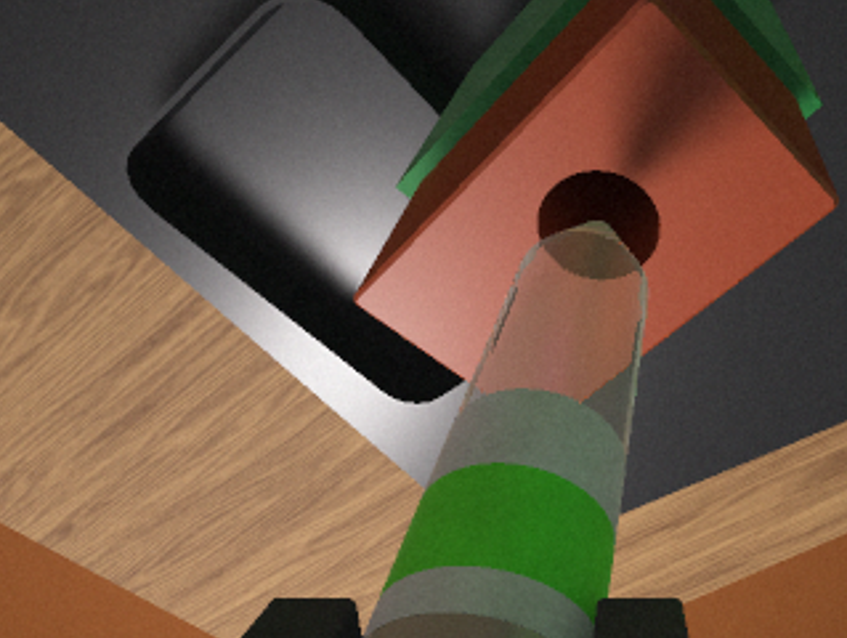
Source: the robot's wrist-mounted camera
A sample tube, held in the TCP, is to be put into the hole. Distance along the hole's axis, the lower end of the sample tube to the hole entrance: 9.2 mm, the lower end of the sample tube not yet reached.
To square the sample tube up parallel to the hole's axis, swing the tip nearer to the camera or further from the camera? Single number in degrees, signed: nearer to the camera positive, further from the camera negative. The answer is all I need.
0.4
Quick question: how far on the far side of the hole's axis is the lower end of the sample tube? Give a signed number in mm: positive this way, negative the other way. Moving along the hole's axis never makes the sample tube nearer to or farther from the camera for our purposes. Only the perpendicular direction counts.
-3.8
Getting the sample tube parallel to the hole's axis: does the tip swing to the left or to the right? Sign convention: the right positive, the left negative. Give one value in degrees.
-3.8
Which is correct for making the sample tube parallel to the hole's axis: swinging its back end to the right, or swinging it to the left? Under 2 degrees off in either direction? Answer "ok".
right
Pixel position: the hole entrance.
(598, 227)
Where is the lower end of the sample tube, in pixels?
(598, 233)
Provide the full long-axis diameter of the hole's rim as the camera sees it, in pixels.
124 px
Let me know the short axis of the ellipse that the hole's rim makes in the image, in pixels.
108 px
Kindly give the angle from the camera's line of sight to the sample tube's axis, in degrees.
29.2 degrees
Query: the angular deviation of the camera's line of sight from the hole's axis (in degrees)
28.9 degrees
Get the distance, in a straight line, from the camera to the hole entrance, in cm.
16.1 cm
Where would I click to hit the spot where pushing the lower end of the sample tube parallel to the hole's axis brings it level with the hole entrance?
(600, 211)
